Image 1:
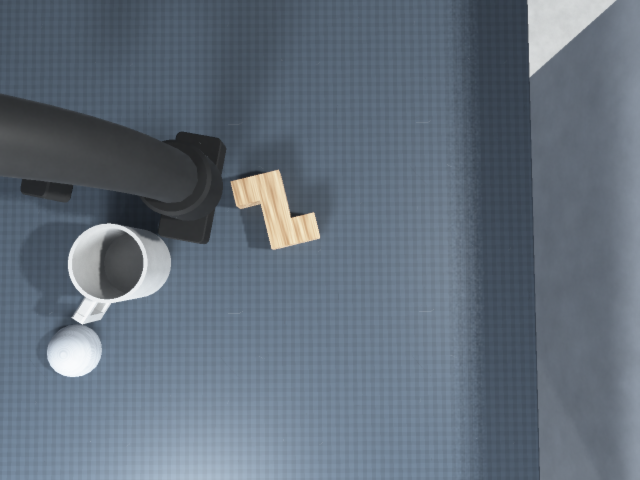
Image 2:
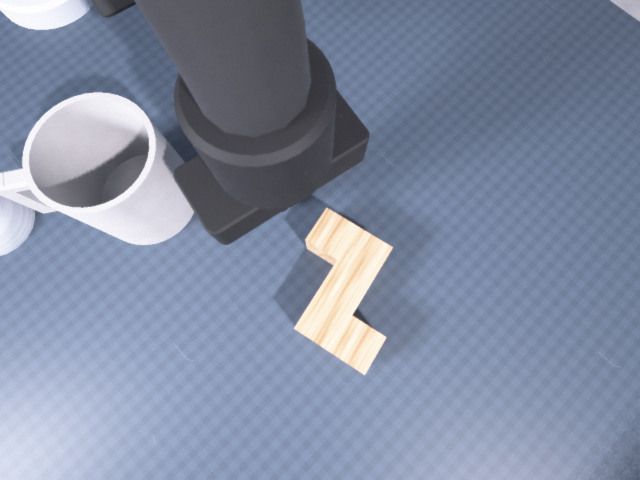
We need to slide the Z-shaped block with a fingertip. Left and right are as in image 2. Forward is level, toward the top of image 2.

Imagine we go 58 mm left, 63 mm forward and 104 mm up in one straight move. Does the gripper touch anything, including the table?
No
